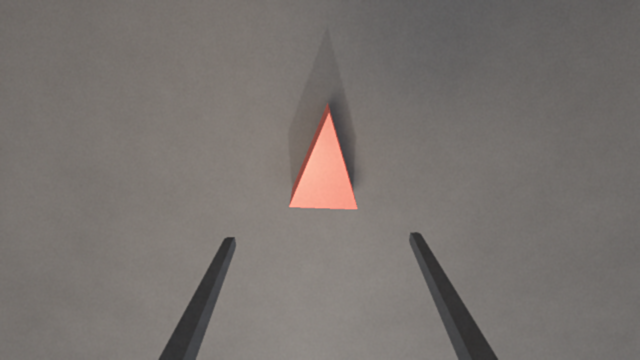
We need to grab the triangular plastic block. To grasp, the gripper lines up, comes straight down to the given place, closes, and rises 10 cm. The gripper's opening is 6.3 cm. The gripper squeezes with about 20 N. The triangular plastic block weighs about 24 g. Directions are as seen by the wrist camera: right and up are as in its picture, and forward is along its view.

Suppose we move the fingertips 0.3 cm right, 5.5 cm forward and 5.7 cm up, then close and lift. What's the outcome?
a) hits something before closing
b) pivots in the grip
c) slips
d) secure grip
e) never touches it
d

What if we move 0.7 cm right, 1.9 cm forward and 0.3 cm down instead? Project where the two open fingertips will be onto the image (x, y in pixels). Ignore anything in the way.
(264, 239) and (411, 235)

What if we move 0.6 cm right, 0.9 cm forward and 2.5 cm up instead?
(257, 173) and (418, 169)

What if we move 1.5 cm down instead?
(235, 283) and (409, 278)

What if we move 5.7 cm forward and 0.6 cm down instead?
(264, 231) and (378, 228)

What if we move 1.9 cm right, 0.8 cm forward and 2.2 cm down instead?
(291, 293) and (453, 289)

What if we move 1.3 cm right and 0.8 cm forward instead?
(275, 236) and (438, 232)

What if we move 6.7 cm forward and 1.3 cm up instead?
(268, 195) and (374, 192)

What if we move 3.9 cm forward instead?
(258, 224) and (385, 221)
